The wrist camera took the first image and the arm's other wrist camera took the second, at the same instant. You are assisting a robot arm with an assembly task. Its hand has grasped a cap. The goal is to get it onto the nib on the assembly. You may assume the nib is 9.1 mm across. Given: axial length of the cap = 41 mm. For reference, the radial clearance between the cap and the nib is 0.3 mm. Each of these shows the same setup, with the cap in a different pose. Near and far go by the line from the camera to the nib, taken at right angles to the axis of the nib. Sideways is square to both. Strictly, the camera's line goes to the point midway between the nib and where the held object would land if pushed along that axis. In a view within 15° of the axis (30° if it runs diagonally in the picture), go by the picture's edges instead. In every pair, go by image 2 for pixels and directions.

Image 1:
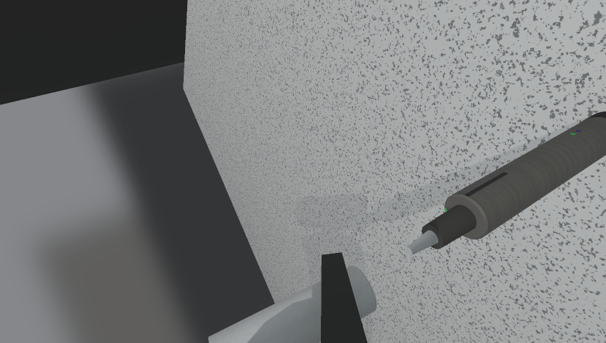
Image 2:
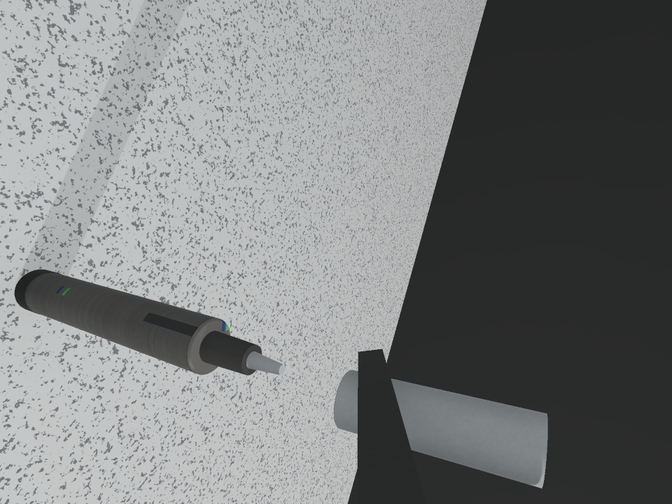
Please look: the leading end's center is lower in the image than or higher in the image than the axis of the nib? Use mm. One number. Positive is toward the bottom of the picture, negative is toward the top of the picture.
1.7
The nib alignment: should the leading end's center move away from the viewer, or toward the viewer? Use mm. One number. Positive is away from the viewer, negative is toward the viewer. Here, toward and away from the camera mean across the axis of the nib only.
1.3
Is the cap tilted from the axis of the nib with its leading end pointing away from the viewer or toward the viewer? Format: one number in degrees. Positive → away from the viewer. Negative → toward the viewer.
-2

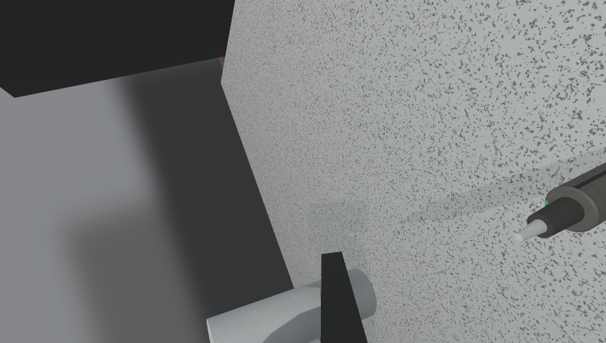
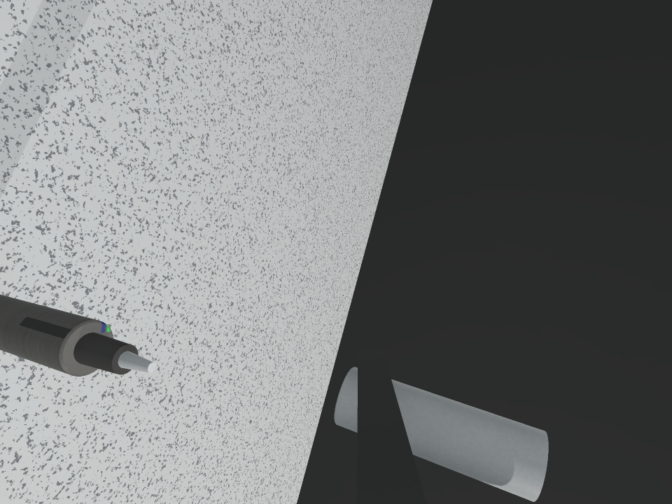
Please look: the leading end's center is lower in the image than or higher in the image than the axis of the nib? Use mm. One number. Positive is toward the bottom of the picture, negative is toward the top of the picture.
-6.3
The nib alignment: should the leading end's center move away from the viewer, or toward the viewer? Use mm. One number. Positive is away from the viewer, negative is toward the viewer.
-4.9
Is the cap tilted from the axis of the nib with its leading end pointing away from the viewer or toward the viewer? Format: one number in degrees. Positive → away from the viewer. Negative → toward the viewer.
-7

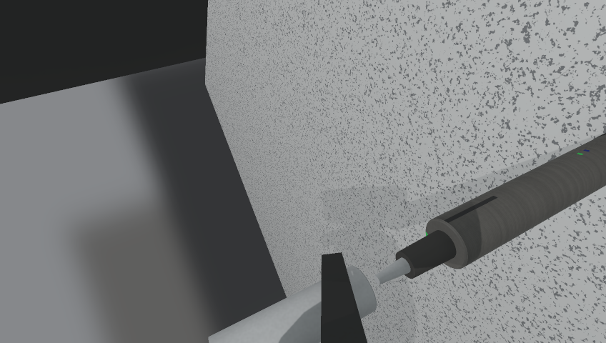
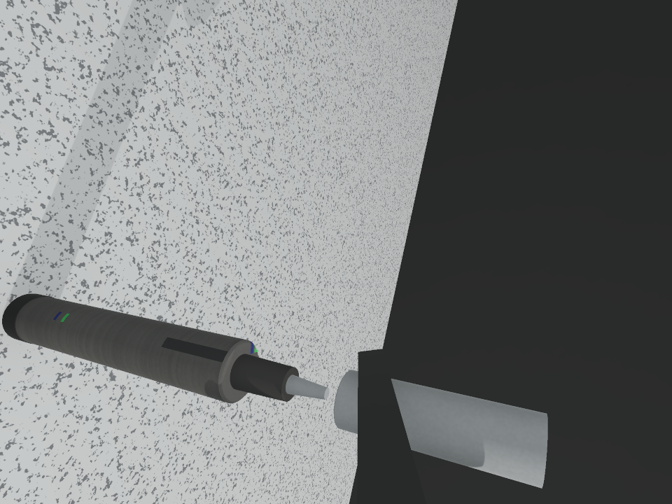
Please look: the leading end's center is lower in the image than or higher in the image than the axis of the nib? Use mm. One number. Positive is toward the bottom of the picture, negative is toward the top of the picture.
0.0
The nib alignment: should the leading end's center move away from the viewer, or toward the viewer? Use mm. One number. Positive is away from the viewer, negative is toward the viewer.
0.0
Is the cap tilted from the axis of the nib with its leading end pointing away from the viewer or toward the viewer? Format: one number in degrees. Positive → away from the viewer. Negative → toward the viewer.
0

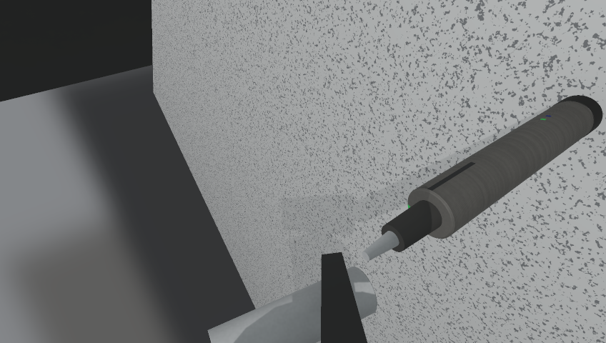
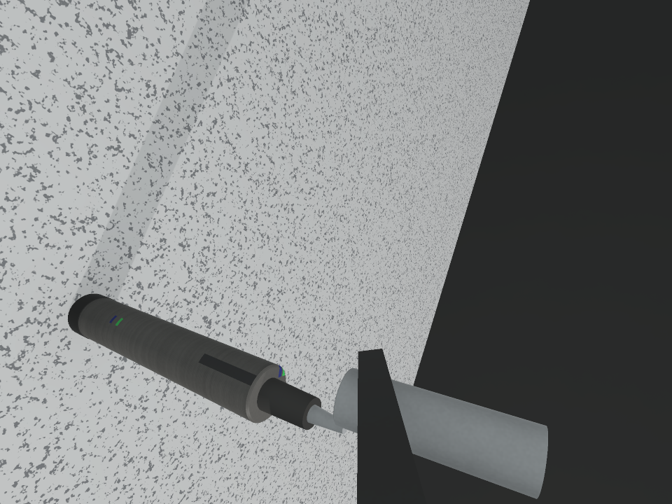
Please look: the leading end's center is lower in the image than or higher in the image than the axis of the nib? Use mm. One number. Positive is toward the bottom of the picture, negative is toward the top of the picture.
-6.6
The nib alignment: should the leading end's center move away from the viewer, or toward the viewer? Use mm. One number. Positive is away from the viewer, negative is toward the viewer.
9.5
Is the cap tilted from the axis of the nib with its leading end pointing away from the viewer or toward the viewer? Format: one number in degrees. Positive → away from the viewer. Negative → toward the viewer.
-8

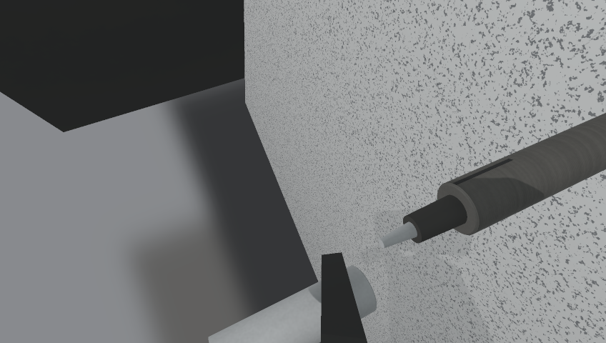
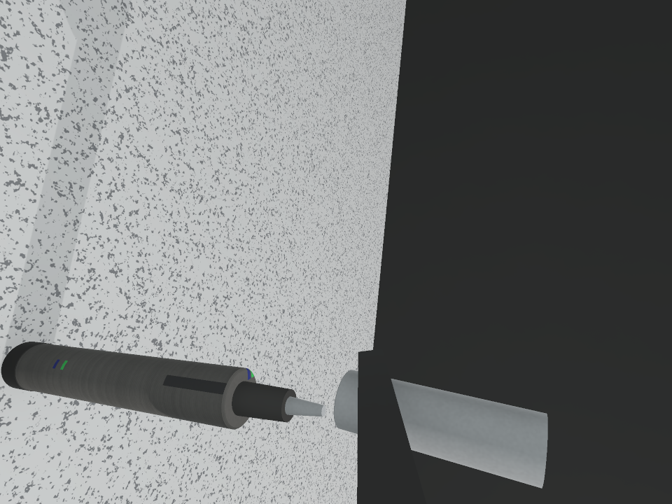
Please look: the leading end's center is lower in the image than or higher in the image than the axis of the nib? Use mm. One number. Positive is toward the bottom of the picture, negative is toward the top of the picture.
-3.5
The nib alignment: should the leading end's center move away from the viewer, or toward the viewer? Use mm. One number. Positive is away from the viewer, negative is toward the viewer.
9.1
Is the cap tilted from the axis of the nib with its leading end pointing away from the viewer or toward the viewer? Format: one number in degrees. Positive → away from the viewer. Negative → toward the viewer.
0
